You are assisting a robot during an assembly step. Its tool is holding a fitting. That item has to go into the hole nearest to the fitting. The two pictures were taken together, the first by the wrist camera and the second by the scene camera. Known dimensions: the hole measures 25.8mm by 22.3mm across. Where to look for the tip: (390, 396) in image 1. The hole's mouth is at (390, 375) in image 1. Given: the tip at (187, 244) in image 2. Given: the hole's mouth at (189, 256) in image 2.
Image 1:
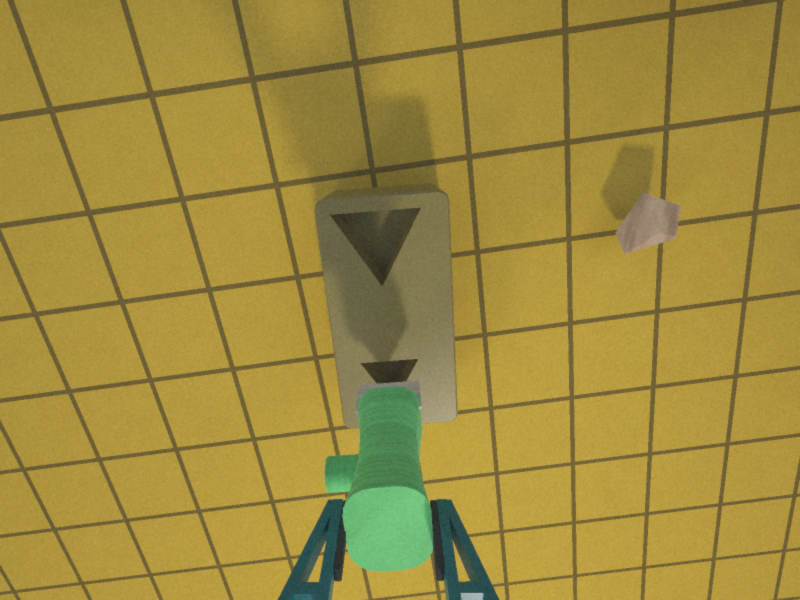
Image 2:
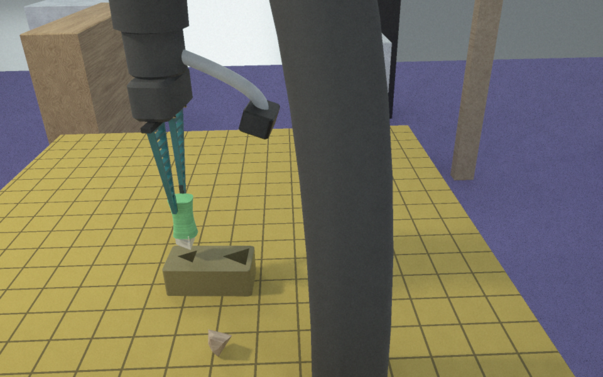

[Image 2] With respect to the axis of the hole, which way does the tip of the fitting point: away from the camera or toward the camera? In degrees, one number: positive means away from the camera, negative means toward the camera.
0
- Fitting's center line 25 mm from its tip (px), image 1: (390, 435)
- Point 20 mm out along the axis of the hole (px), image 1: (390, 400)
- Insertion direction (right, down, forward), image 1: [-0.02, -0.31, 0.95]
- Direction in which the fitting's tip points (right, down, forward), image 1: [-0.02, -0.32, 0.95]
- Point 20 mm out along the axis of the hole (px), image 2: (187, 242)
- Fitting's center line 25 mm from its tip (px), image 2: (184, 227)
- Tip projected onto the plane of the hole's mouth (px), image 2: (189, 256)
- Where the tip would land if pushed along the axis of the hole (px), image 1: (390, 375)
